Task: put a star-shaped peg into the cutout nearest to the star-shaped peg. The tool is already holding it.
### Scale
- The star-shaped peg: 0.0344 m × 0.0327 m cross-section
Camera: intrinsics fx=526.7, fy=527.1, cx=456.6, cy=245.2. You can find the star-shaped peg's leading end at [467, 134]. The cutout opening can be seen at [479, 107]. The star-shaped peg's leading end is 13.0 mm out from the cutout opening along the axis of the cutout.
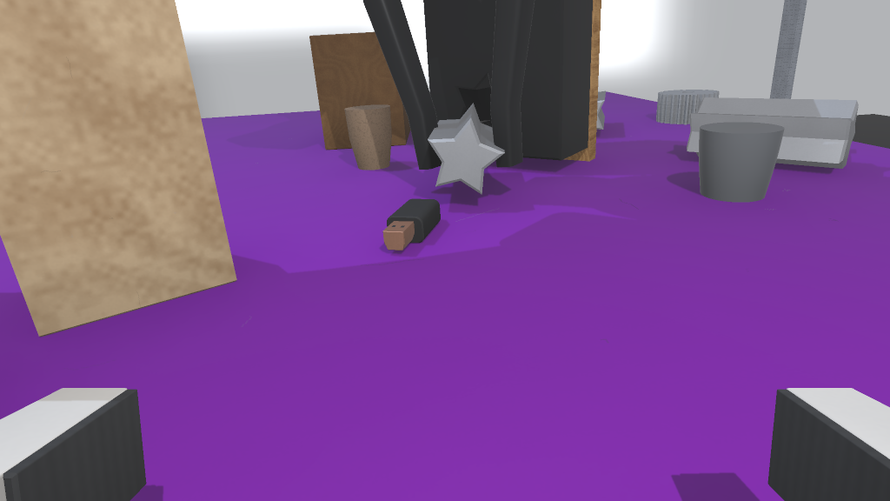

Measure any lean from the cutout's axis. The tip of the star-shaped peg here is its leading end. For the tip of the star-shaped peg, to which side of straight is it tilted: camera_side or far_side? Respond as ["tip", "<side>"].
["tip", "far_side"]
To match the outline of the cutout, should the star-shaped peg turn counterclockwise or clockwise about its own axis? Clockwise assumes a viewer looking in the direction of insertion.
Clockwise
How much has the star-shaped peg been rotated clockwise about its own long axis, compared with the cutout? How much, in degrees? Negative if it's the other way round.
-6
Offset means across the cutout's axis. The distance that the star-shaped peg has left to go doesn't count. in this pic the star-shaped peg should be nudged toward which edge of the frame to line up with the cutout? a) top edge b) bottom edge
a
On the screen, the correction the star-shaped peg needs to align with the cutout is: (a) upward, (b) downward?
(a) upward
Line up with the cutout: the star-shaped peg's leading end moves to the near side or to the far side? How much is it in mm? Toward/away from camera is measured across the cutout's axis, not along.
Near side, 3.8 mm
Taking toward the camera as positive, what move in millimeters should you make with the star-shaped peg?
3.8 mm
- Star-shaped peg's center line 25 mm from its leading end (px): [466, 141]
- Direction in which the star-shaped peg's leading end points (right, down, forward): [0.04, -0.34, 0.94]
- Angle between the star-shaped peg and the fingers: 92 deg
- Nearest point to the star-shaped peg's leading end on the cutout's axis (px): [467, 110]
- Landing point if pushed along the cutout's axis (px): [479, 131]
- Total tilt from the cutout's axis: 32 deg
